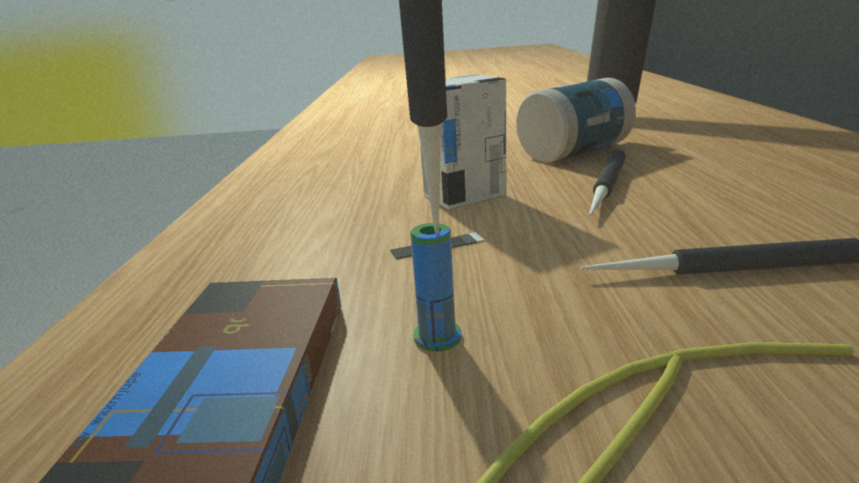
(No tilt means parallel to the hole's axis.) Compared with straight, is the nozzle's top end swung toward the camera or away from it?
The top end is swung toward the camera.
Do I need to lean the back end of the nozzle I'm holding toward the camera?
No.
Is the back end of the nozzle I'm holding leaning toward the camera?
Yes.
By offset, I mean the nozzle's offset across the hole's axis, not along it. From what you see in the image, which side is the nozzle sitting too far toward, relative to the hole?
The right
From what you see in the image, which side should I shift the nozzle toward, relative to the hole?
The left
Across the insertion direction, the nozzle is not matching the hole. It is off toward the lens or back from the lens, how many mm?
Toward the lens, 3.0 mm.
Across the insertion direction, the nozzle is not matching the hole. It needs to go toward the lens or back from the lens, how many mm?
Back from the lens, 3.0 mm.
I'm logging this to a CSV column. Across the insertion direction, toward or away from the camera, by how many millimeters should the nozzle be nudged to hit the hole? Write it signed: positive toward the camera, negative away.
-3.0
